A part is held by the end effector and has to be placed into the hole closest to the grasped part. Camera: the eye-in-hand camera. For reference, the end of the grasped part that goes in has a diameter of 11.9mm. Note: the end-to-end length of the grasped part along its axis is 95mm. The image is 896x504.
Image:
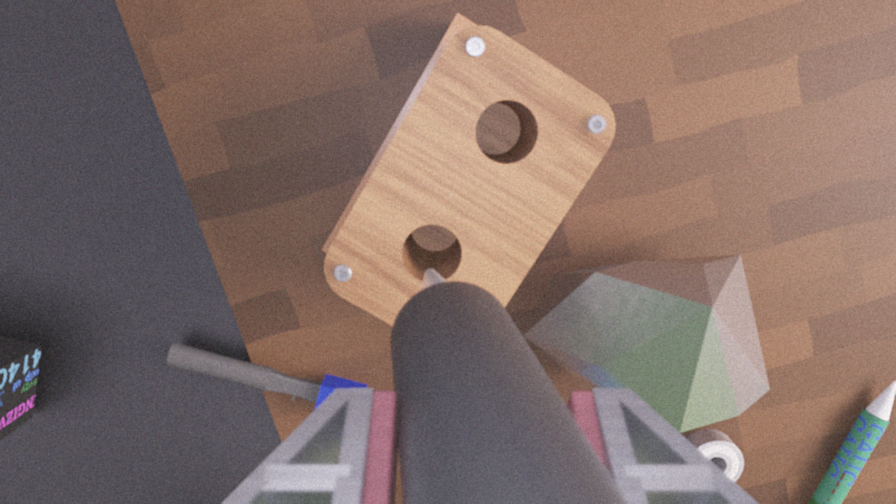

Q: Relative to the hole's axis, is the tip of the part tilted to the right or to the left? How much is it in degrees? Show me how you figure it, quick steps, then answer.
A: Tip at x=430, y=274
50 mm back along its center line: x=466, y=383
If it were straight, that would be at x=418, y=373
The difference has a component of 47.5 px to the right
At about 7.81 px/mm, that's 47.5 / 7.81 = 6.1 mm
Its rear end leans asin(6.1 / 50) = 7° that way, so its tip points to the left
Answer: Left, 7°
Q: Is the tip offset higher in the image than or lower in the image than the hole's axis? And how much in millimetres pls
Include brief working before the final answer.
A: Tip at x=430, y=274, hole at x=432, y=253
Gap along the axis ≈ 16.0 mm
Pushed straight in, it lands at x=432, y=256
Its miss has a component of 2.7 px toward the bottom of the picture
Scale that way ≈ 4.18 px/mm
Offset = 2.7 / 4.18 = 0.6 mm
Answer: Lower, 0.6 mm
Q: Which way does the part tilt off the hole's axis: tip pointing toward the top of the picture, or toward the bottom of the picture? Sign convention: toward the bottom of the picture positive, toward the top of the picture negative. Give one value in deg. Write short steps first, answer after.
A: Tip at x=430, y=274
50 mm back along its center line: x=466, y=383
If it were straight, that would be at x=418, y=373
The difference has a component of 10.3 px toward the bottom of the picture
At about 7.27 px/mm, that's 10.3 / 7.27 = 1.4 mm
Its rear end leans asin(1.4 / 50) = 2° that way, so its tip points toward the top of the picture
Answer: -2
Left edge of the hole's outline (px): x=401, y=253
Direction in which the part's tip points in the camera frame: [-0.12, -0.25, 0.96]
